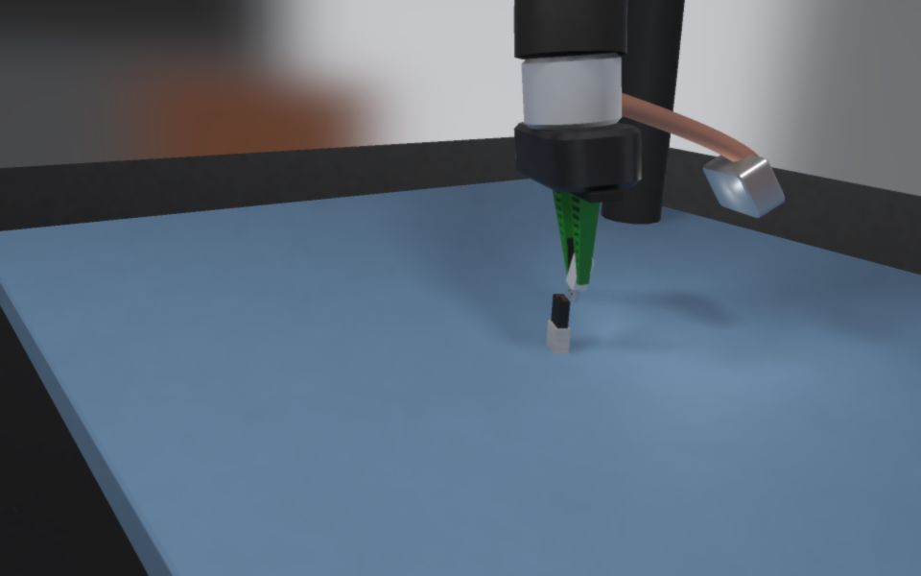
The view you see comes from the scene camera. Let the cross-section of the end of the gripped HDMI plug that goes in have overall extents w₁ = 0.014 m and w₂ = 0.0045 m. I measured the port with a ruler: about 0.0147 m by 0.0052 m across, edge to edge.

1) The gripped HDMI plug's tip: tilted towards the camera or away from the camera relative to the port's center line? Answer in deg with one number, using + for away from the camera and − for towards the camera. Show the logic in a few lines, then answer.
If it were straight, the gripped HDMI plug would be seen about 72° from end-on
It's seen about 69° from end-on
Its top leans 72 - 69 = 3° towards the camera, so its tip points away from the camera
Final answer: 3

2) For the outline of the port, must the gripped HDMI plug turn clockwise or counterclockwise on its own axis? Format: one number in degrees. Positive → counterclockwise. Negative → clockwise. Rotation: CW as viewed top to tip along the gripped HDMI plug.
0

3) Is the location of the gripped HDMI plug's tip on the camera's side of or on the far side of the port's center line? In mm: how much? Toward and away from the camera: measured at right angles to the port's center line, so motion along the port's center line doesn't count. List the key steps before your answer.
Tip at (571, 298), port at (561, 297)
Gap along the axis ≈ 2.3 mm
Pushed straight in, it lands at (571, 301)
Its miss has a component of 2.7 px towards the camera
Scale that way ≈ 0.46 px/mm
Offset = 2.7 / 0.46 = 5.9 mm
Final answer: 5.9 mm to the camera's side

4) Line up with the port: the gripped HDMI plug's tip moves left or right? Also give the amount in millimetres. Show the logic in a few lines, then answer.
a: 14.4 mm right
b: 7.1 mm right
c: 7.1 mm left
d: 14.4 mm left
Tip at (571, 298), port at (561, 297)
Gap along the axis ≈ 2.3 mm
Pushed straight in, it lands at (571, 301)
Its miss has a component of 10.2 px right
Scale that way ≈ 1.44 px/mm
Offset = 10.2 / 1.44 = 7.1 mm
Final answer: c

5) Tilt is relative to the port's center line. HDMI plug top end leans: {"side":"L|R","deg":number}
{"side":"R","deg":11}
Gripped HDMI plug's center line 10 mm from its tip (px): (575, 285)
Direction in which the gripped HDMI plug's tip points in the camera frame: [-0.22, 0.90, 0.38]
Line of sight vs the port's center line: 71°
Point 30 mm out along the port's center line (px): (565, 256)
